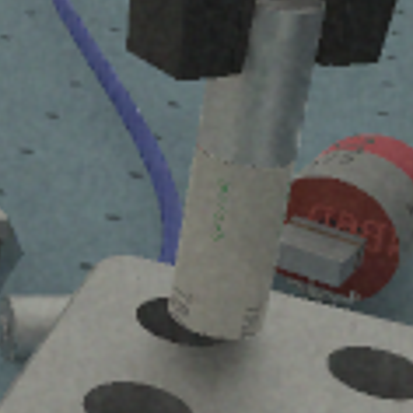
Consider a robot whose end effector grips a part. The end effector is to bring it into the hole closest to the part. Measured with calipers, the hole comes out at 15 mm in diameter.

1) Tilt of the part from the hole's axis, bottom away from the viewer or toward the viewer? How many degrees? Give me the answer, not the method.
toward, 1 degree
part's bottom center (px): (215, 317)
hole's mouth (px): (185, 321)
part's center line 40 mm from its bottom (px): (261, 62)
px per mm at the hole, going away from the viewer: 3.1
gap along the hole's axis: 1.9 mm
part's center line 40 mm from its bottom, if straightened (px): (264, 64)
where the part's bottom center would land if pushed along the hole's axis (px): (213, 328)
